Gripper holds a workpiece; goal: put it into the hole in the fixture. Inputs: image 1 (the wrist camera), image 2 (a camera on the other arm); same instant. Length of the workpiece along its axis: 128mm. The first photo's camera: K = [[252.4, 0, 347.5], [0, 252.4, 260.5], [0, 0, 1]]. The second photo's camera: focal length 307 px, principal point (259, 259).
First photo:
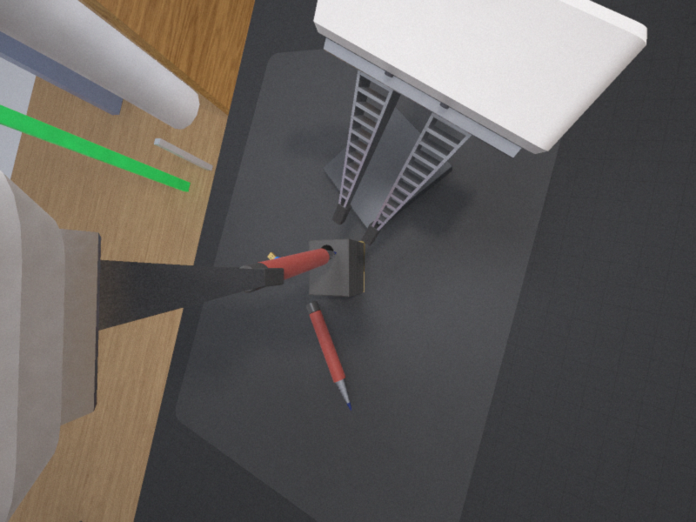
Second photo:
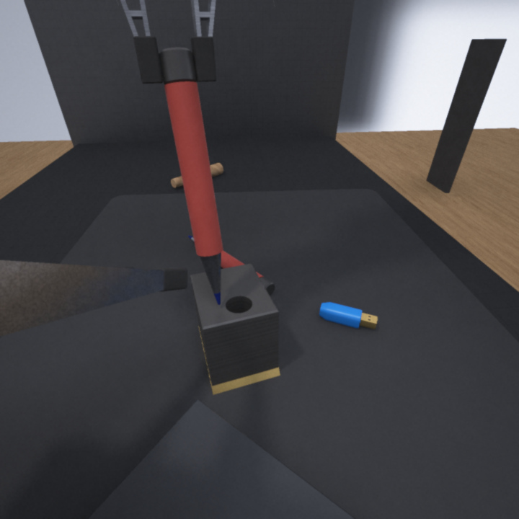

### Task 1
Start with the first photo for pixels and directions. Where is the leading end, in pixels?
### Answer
(335, 252)
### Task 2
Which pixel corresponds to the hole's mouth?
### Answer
(326, 252)
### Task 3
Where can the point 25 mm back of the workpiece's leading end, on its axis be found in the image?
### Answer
(325, 255)
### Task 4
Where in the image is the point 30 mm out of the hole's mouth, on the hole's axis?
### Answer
(312, 251)
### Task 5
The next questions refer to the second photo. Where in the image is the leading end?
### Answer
(219, 304)
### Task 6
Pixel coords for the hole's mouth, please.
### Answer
(238, 304)
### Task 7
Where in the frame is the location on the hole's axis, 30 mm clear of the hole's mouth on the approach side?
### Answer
(235, 262)
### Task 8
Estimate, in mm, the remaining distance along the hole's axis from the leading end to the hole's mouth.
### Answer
3.1 mm
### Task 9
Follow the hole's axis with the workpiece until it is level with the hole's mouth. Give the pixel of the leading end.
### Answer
(219, 308)
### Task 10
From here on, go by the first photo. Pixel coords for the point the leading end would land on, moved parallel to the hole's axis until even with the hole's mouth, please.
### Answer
(337, 252)
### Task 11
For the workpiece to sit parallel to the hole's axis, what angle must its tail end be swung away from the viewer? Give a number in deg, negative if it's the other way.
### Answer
+3
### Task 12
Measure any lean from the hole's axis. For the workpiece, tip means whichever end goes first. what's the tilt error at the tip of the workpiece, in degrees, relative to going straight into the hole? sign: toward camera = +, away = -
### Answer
-3°
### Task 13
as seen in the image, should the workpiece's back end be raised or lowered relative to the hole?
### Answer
it should be raised.
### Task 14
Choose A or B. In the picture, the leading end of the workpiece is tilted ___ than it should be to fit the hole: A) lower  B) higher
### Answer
B
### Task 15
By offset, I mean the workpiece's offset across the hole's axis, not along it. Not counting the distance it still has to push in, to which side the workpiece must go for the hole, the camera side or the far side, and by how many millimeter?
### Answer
To the far side, 11.9 mm.
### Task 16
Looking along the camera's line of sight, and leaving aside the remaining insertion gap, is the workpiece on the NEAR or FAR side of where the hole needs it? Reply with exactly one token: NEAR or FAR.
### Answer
NEAR
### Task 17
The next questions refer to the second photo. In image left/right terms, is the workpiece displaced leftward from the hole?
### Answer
Yes
